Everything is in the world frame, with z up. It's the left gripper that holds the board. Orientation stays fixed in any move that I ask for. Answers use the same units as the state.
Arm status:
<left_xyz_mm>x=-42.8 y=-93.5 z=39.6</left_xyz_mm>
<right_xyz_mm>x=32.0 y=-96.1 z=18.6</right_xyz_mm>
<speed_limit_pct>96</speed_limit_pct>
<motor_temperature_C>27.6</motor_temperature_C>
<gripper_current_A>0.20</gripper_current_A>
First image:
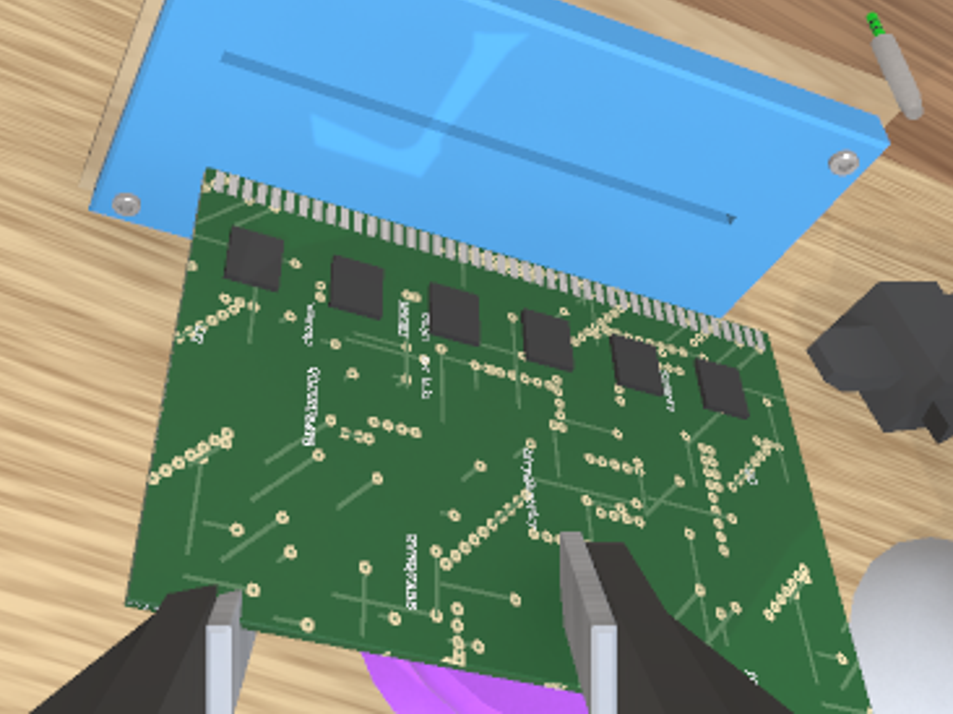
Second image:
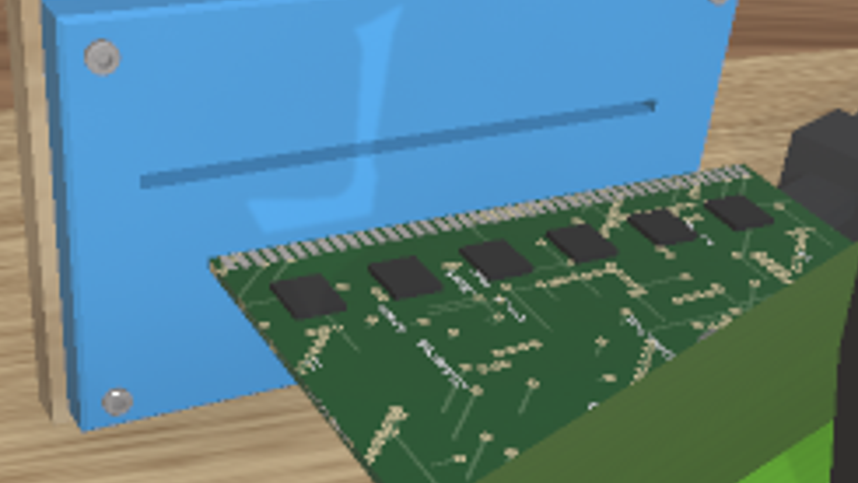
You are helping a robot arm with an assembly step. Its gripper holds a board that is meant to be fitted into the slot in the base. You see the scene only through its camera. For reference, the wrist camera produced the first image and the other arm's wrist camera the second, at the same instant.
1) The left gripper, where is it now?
x=-42.8 y=-93.5 z=39.6

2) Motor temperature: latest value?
27.6 C

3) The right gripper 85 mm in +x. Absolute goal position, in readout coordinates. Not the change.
x=117.0 y=-96.1 z=18.6
